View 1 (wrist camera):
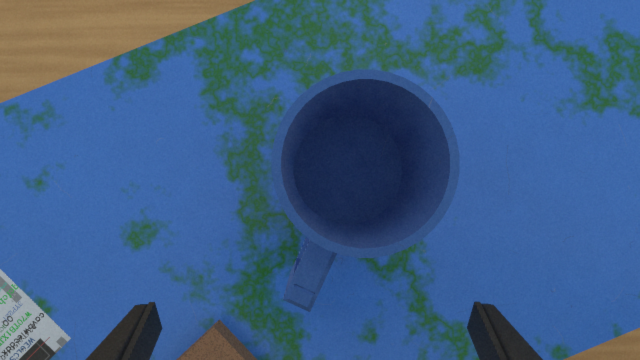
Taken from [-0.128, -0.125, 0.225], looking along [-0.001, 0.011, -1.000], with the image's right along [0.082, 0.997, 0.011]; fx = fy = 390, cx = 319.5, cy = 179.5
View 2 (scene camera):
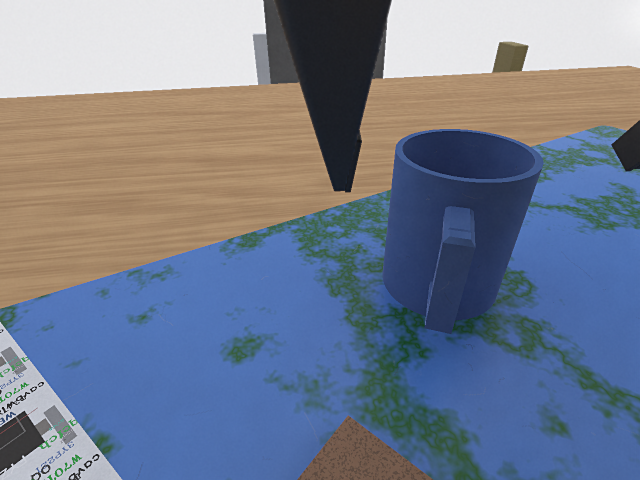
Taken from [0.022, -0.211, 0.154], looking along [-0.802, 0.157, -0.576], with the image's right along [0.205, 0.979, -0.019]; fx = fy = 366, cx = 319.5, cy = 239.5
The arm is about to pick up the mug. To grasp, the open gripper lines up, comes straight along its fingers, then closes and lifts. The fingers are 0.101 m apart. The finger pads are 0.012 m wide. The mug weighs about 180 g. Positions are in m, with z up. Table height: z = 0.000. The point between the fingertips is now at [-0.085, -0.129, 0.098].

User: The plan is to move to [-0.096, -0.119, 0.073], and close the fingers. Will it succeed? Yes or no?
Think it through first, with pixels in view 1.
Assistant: Open fingertips: [208, 260] and [466, 260]
Their height above the table: 0.073 m
Way in: clear.
The fingers overlap it by 0.004 m from their tips.
They meet a corner or a slope.
That's too steep for friction to hold.
Answer: No
